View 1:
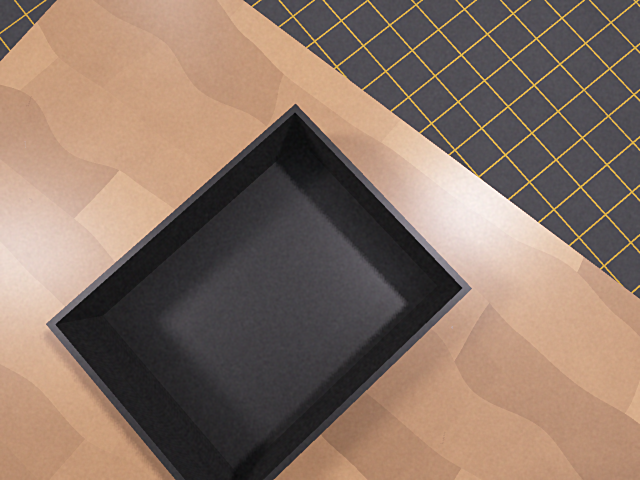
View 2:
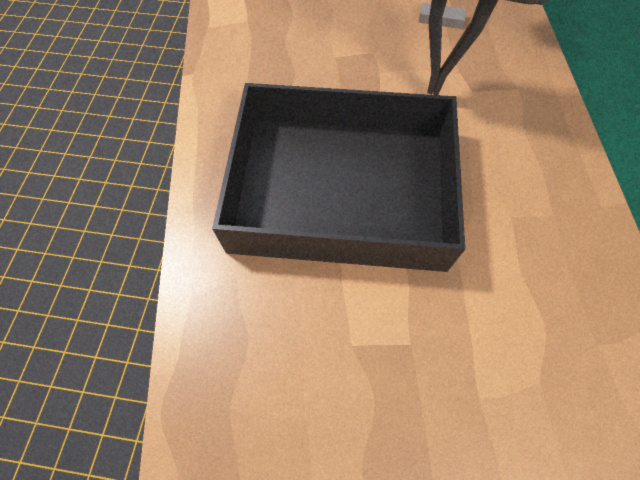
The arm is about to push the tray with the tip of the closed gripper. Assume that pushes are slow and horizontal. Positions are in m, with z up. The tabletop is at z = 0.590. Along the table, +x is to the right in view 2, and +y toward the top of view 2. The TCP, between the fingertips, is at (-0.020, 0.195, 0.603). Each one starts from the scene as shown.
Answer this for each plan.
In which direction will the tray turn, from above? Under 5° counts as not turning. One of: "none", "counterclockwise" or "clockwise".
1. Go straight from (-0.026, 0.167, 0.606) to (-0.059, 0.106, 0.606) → clockwise
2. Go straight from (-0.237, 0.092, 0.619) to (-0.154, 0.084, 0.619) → none
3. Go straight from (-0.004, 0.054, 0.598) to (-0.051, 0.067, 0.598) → none
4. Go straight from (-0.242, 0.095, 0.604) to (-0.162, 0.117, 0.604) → clockwise
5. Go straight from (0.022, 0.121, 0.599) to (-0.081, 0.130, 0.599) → counterclockwise
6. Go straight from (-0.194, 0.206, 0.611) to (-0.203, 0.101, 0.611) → counterclockwise
